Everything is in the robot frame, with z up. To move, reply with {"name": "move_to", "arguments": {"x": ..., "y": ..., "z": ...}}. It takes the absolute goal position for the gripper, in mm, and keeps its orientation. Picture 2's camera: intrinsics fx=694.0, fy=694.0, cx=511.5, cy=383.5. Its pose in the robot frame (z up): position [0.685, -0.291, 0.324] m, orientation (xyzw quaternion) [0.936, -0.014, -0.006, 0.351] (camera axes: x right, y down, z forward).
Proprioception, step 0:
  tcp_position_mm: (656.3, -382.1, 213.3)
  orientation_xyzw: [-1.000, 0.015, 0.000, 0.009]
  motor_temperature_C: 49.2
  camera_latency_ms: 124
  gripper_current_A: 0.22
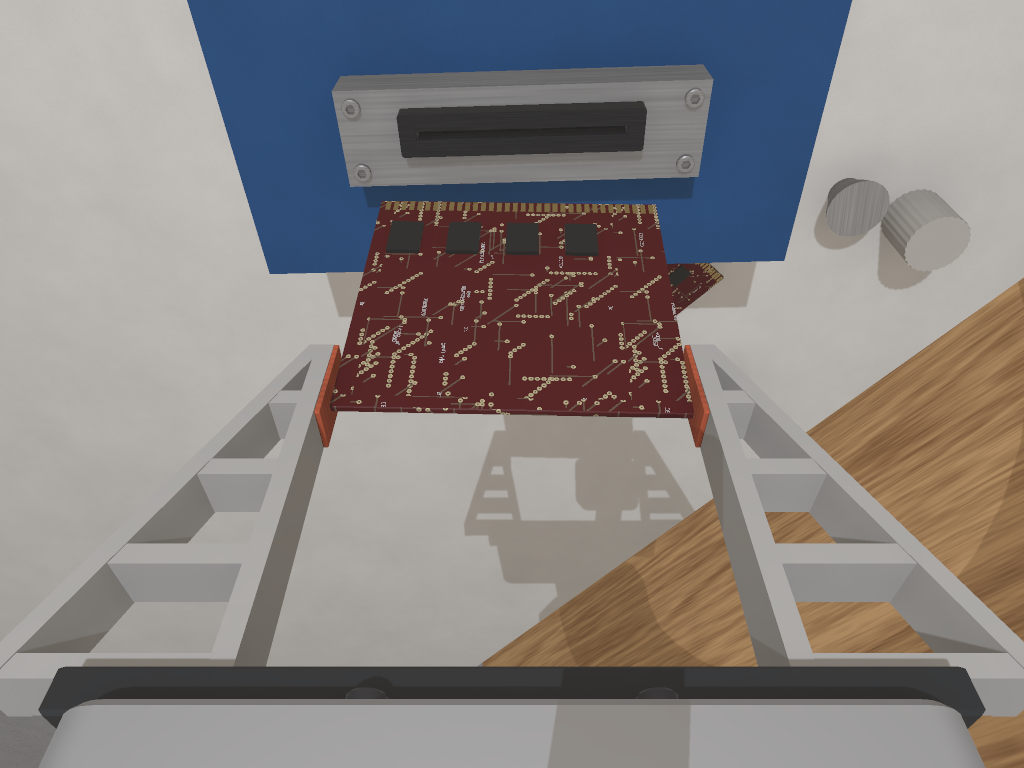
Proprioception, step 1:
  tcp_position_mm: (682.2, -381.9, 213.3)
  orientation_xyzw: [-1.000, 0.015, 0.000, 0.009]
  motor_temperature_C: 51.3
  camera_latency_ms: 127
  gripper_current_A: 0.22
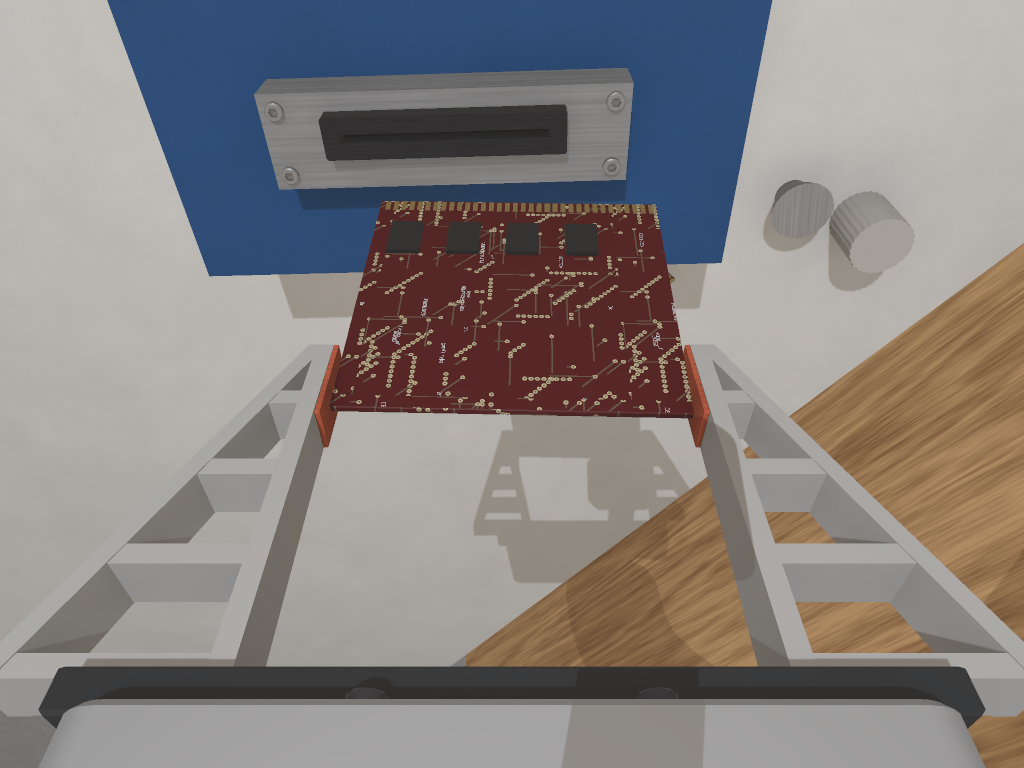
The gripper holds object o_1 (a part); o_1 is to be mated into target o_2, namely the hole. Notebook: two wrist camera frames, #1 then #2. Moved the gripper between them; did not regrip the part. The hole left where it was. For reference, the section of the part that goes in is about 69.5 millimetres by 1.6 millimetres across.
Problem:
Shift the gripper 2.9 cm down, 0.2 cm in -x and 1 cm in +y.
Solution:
{"name": "move_to", "arguments": {"x": 680.2, "y": -371.9, "z": 184.3}}

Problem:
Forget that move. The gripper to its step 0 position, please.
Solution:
{"name": "move_to", "arguments": {"x": 656.3, "y": -382.1, "z": 213.3}}

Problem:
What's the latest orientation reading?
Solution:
[-1.000, 0.015, 0.000, 0.009]
